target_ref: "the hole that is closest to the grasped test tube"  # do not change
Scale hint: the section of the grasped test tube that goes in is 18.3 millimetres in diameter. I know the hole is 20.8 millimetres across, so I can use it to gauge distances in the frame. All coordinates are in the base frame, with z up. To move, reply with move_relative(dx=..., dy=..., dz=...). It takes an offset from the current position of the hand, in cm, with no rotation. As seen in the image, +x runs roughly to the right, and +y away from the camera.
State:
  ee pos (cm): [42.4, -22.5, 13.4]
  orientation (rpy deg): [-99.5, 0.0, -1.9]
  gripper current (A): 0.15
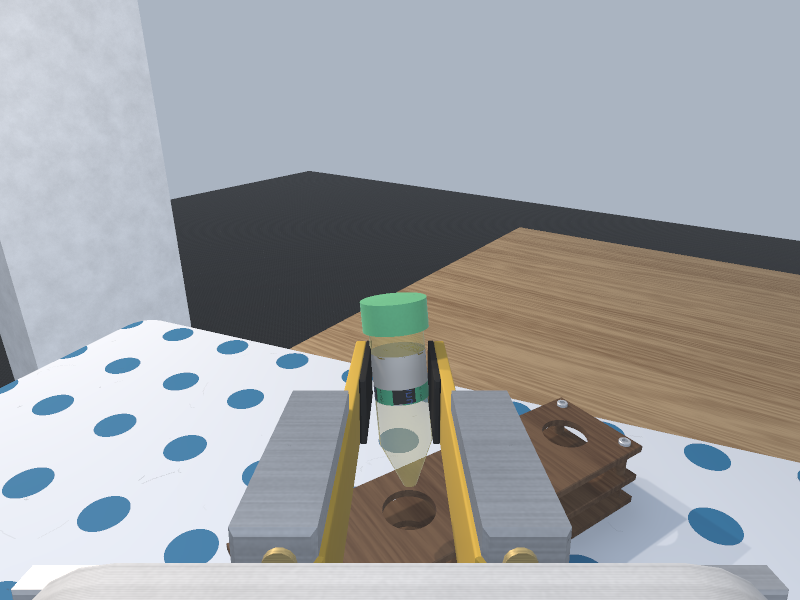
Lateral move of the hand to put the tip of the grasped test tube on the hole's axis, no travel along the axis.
move_relative(dx=0.0, dy=1.2, dz=0.0)
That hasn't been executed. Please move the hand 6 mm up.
move_relative(dx=0.0, dy=0.0, dz=0.6)
